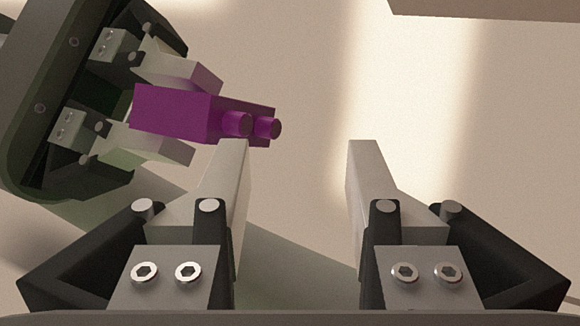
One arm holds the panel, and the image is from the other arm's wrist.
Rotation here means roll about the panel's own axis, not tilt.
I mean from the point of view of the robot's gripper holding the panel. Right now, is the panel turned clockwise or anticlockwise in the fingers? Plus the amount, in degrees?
Clockwise, 17°
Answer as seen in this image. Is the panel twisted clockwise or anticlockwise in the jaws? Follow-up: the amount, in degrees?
Anticlockwise, 17°
